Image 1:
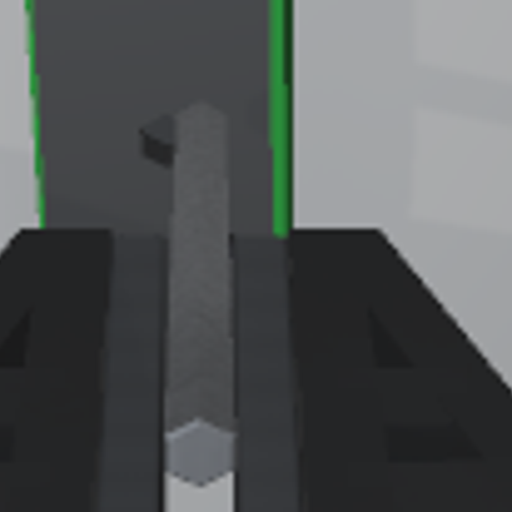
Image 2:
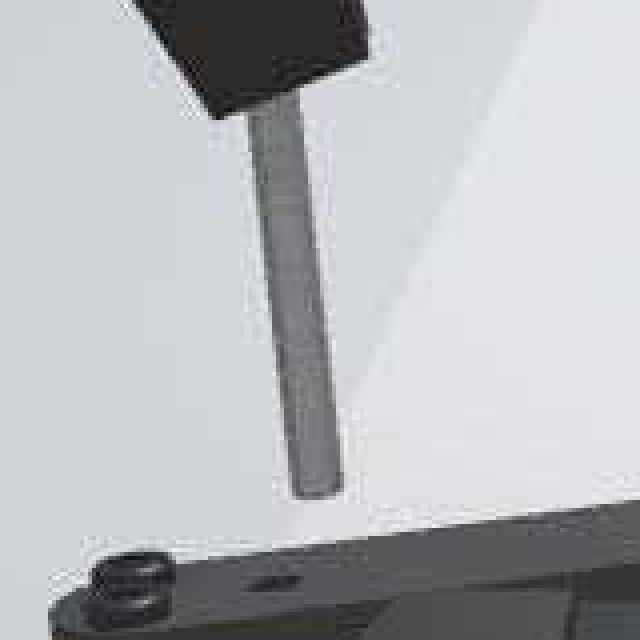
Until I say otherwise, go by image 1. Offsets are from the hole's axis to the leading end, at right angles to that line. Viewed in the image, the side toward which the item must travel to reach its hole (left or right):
Left
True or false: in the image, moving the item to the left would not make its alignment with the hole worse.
True
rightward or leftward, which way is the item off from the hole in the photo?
rightward
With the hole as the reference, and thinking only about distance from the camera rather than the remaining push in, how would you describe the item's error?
Closer to the camera than the target
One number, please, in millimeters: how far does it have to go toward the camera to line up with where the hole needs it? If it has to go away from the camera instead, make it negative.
-3.7 mm
